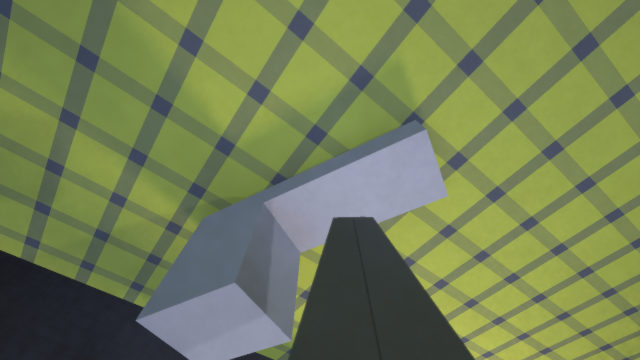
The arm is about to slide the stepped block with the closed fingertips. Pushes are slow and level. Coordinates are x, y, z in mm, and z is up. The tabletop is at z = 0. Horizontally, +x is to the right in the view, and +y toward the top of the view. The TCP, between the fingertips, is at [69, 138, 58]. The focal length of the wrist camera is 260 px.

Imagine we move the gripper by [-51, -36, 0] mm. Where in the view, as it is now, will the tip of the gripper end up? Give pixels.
[232, 289]

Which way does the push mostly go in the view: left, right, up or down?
left

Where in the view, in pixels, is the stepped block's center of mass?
[273, 244]

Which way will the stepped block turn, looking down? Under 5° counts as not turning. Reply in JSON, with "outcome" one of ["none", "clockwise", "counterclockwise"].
{"outcome": "counterclockwise"}
